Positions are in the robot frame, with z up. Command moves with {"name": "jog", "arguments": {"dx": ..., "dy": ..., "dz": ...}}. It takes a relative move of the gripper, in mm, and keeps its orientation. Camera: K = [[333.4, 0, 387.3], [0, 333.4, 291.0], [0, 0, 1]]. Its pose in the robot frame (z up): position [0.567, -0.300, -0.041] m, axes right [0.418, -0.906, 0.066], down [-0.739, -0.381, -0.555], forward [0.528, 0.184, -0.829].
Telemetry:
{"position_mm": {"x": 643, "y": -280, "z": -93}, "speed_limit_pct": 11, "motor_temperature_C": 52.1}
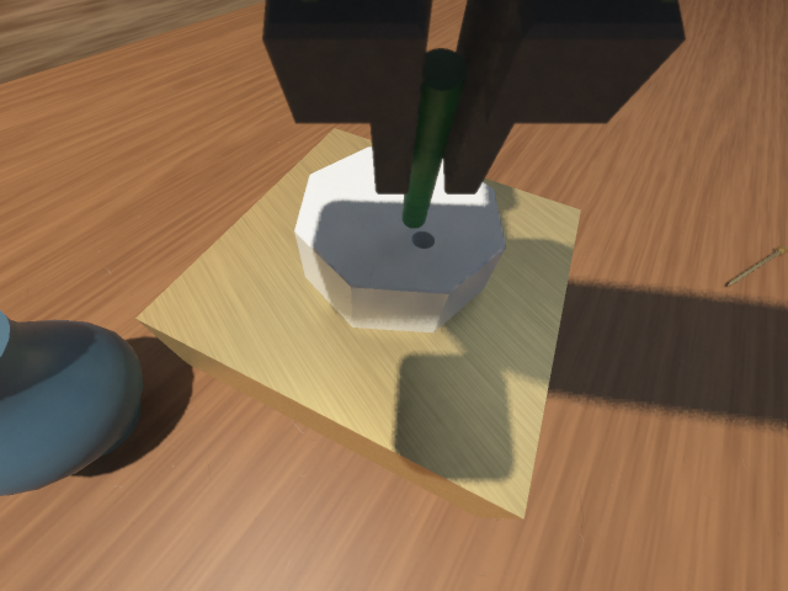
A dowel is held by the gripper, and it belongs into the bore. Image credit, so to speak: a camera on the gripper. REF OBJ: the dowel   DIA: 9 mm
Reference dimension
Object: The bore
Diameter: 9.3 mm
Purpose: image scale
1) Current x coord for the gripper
643
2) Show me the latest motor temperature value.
52.1 C
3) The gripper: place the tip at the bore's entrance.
{"name": "jog", "arguments": {"dx": 1, "dy": -5, "dz": -10}}
